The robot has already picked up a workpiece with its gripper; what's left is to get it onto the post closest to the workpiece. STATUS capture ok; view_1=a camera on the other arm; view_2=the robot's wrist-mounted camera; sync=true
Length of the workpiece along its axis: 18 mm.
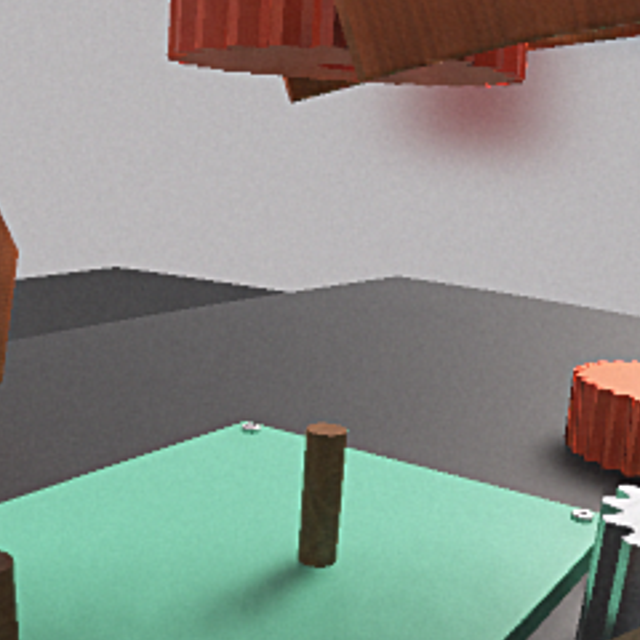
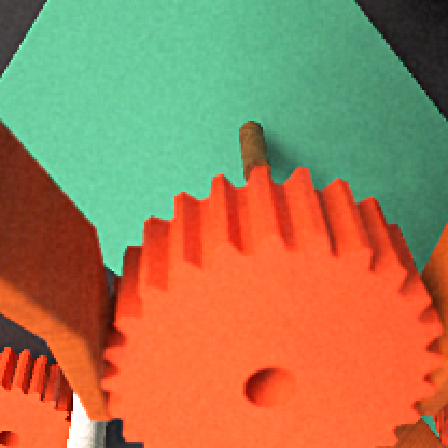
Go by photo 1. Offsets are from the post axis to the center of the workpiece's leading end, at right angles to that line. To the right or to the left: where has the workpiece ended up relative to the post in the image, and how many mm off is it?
To the left, 0.6 mm

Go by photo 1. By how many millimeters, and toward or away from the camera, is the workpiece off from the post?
3.4 mm away from the camera.
